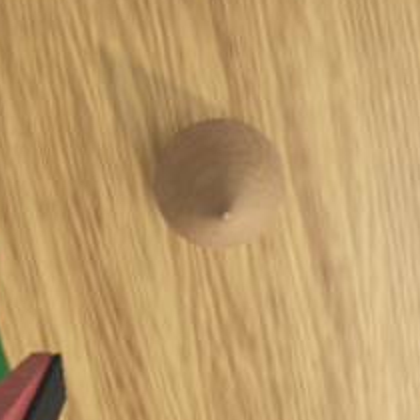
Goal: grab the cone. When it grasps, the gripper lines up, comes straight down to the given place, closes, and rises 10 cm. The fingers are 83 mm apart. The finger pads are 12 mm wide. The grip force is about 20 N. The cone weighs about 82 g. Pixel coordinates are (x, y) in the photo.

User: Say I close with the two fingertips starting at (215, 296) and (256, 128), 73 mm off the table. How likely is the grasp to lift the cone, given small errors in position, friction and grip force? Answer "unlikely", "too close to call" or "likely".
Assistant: too close to call
